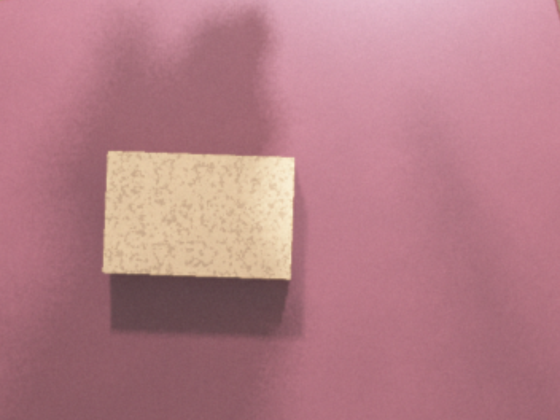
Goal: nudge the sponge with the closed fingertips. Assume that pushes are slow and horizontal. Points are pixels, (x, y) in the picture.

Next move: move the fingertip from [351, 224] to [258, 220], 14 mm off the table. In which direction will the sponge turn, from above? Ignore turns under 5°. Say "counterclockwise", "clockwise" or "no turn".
no turn
